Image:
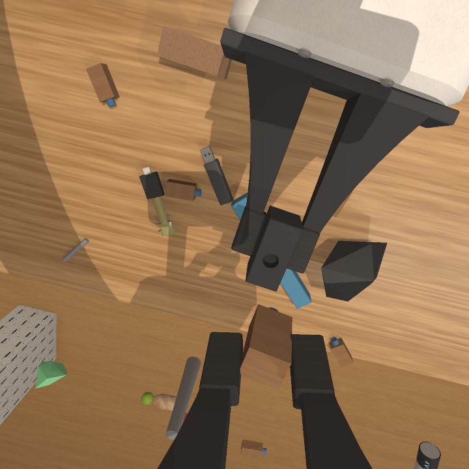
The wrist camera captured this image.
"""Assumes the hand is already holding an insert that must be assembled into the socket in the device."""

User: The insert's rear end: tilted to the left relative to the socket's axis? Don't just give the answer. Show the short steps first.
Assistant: Tip at (271, 314)
20 mm back along its center line: (266, 347)
If it were straight, that would be at (271, 350)
The difference has a component of 4.6 px to the left
At about 3.08 px/mm, that's 4.6 / 3.08 = 1.5 mm
Its rear end leans asin(1.5 / 20) = 4° that way, so its tip points to the right
So: Yes
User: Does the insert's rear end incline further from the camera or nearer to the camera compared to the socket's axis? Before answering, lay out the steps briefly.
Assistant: If it were straight, the insert would be seen about 35° from end-on
It's seen about 32° from end-on
Its rear end leans 35 - 32 = 3° nearer to the camera, so its tip points further from the camera
So: Nearer
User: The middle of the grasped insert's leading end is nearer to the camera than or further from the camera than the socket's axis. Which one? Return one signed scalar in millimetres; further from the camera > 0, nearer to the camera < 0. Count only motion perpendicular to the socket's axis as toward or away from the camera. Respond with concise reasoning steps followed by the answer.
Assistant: Tip at (271, 314), socket at (270, 260)
Gap along the axis ≈ 29.1 mm
Pushed straight in, it lands at (270, 277)
Its miss has a component of 16.0 px further from the camera
Scale that way ≈ 1.95 px/mm
Offset = 16.0 / 1.95 = 8.2 mm
So: 8.2
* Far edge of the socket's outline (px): (270, 268)
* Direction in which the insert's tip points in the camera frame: [0.17, -0.32, 0.93]
